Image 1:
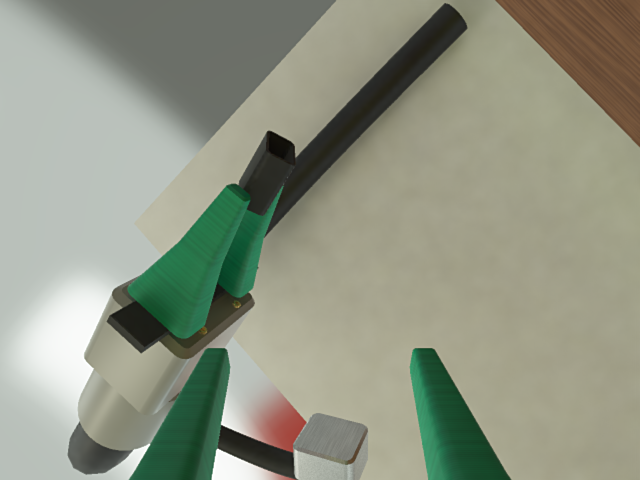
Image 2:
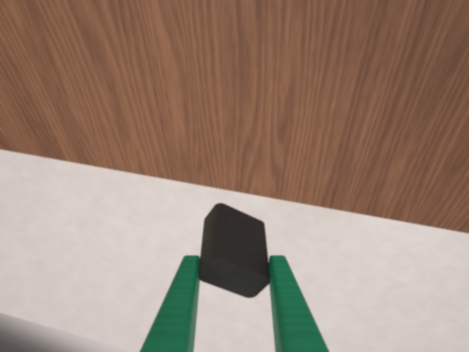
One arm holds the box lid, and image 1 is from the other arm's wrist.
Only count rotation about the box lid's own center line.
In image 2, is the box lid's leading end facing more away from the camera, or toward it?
Away
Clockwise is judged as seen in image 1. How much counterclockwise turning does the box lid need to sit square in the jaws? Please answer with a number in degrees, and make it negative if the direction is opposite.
-31
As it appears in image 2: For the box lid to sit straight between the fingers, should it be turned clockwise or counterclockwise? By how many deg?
Counterclockwise, 31 deg
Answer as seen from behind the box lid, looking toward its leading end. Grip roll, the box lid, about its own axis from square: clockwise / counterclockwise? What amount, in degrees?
Clockwise, 31 deg
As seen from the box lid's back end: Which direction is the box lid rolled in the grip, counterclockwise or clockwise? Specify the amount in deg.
Clockwise, 31 deg
